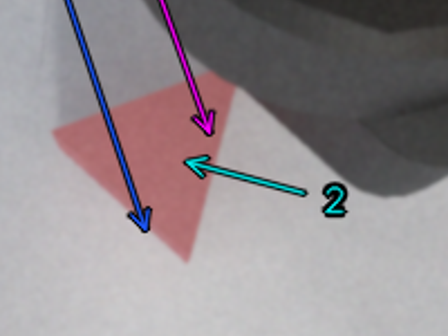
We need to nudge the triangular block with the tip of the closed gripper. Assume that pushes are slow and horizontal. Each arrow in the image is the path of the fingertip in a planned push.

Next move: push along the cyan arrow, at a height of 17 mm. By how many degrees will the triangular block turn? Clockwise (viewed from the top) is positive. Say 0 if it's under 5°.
0

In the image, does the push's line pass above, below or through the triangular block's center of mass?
Through it

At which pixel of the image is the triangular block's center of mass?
[161, 157]

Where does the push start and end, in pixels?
From [303, 193] to [187, 162]
